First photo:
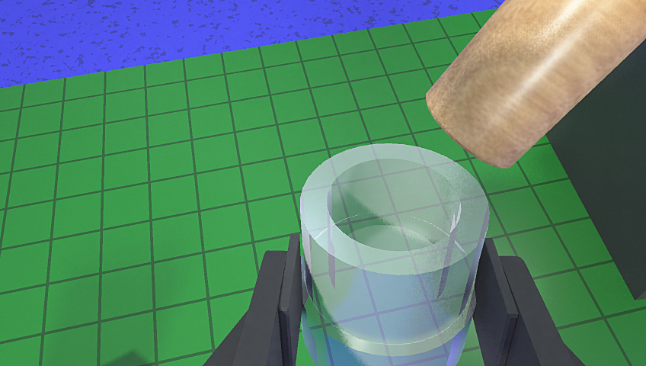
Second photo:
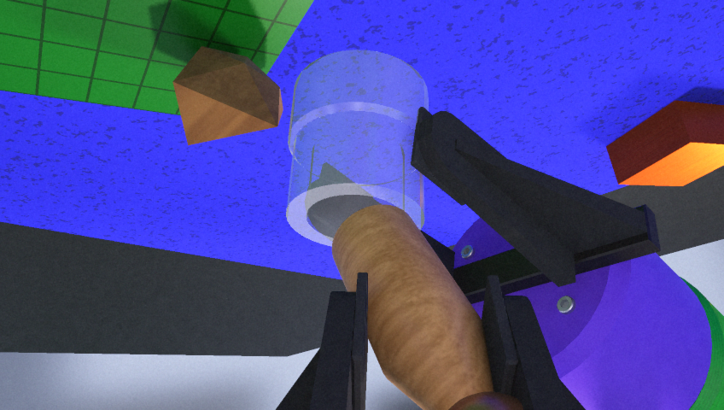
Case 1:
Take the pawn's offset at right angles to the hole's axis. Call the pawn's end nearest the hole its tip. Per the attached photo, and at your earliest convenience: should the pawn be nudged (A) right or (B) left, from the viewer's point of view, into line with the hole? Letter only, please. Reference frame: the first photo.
B
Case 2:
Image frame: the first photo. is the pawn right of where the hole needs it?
yes
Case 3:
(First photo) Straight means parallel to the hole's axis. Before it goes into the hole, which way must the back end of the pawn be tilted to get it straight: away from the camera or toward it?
The back end must be tilted 13° toward the camera.
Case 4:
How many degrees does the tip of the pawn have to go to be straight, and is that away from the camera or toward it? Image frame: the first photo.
13°, away from the camera
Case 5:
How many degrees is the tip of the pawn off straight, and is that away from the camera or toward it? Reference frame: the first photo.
13°, toward the camera
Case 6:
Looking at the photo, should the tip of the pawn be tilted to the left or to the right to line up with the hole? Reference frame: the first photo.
To the right.
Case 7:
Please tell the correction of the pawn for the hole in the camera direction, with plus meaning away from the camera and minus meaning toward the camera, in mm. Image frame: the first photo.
-7.1 mm
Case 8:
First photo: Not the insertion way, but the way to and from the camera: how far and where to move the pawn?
7.1 mm closer to the camera
